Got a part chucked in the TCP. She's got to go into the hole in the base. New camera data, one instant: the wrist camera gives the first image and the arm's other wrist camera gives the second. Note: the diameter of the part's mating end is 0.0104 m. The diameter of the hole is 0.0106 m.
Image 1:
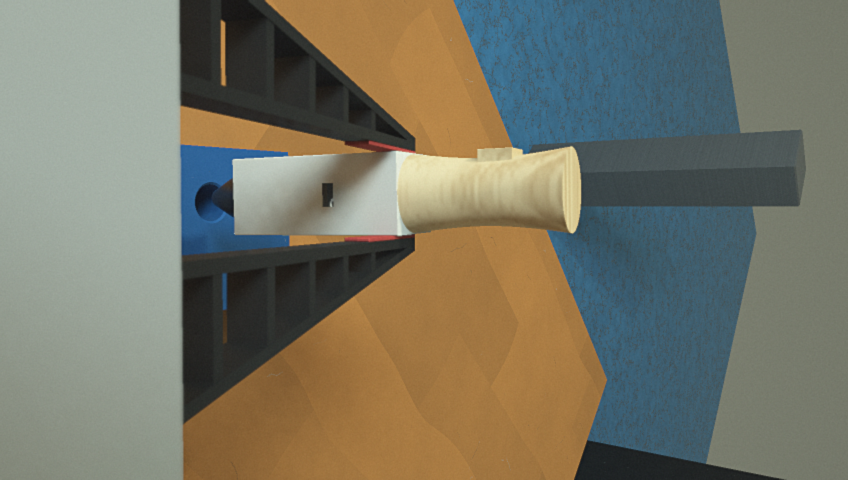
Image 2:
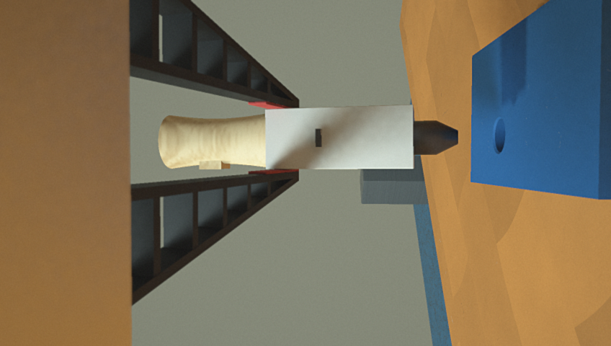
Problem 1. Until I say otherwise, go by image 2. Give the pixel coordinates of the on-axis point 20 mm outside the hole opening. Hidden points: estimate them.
(434, 135)
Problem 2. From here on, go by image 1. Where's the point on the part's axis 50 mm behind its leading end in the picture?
(388, 194)
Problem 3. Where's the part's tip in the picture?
(217, 198)
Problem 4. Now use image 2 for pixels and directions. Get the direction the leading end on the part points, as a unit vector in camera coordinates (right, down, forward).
[0.97, 0.00, -0.23]
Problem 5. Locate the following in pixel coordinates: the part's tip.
(457, 137)
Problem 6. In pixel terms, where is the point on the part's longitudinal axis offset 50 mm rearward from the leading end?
(294, 139)
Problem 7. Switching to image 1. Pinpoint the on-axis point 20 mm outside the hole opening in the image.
(259, 202)
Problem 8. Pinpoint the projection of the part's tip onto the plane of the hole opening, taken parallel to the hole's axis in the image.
(180, 198)
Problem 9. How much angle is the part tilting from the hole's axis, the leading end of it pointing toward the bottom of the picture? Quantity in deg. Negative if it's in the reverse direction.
1
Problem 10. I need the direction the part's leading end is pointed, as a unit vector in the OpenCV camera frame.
[-0.91, -0.01, 0.41]
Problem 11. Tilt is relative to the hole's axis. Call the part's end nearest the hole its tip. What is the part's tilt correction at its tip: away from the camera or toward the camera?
The tip needs 11° away from the camera.
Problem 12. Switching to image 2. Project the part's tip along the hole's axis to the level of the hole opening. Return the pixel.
(510, 137)
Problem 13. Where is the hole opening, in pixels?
(498, 135)
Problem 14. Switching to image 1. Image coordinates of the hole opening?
(211, 202)
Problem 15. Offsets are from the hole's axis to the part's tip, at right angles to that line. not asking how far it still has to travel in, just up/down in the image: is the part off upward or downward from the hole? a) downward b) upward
b
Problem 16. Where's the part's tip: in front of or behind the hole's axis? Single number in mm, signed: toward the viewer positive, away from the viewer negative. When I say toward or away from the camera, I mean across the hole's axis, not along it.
10.5
